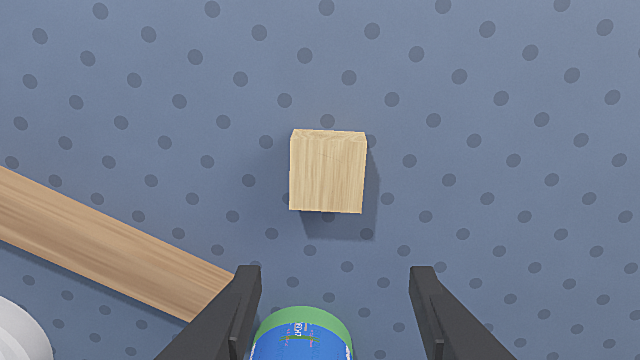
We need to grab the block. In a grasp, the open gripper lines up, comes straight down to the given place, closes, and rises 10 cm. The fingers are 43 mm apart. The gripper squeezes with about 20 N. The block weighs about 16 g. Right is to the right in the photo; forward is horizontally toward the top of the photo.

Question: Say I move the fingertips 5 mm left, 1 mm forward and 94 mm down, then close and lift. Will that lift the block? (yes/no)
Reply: yes

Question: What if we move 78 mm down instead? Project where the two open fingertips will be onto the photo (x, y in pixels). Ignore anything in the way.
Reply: (289, 184) and (380, 184)

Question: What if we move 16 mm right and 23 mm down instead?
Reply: (317, 241) and (443, 242)

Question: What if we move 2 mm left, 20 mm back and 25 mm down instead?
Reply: (269, 287) and (386, 288)

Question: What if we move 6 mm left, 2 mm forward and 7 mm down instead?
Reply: (246, 260) and (386, 261)
